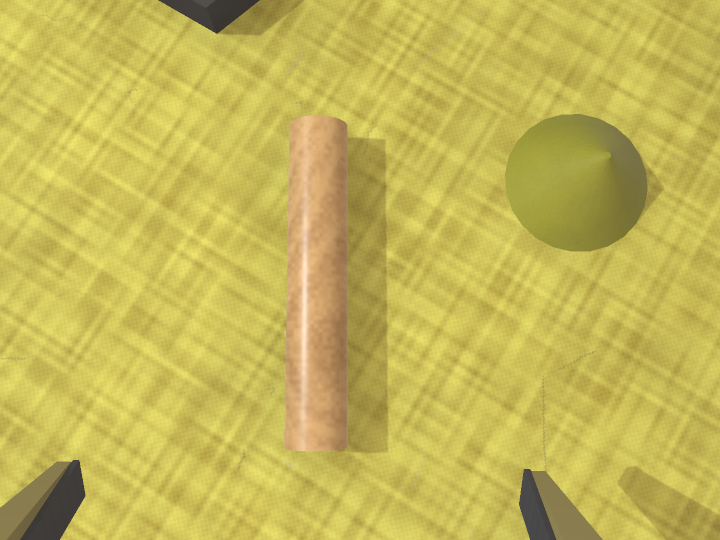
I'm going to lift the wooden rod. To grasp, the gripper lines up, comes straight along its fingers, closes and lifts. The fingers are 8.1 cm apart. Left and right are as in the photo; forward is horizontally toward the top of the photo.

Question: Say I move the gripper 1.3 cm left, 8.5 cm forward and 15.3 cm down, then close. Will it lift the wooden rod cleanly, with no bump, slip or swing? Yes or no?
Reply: Yes

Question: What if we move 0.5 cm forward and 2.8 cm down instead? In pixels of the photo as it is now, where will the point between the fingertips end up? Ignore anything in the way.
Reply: [312, 439]

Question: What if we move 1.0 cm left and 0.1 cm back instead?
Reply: [248, 488]

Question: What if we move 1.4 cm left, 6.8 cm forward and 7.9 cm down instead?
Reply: [281, 218]

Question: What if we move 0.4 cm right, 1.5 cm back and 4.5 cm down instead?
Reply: [333, 512]

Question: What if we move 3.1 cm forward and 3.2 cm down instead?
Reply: [315, 325]

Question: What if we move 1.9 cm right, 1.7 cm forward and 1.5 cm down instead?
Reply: [399, 384]

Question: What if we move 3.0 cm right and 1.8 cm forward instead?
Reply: [463, 383]

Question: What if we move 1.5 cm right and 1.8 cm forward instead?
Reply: [381, 382]
